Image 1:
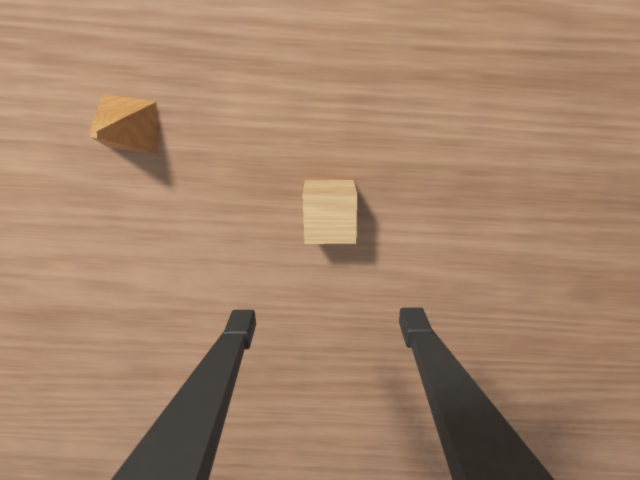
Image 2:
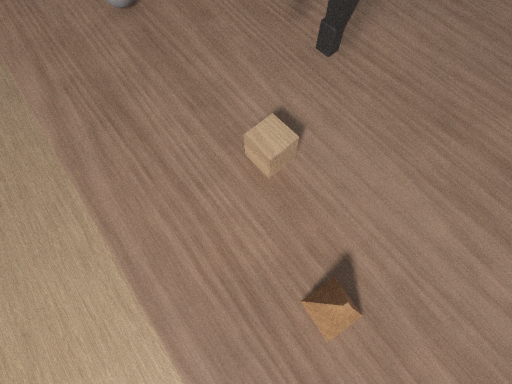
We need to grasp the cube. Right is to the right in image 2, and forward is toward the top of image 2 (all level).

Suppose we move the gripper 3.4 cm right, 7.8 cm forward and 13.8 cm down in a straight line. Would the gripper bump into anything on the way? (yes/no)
no
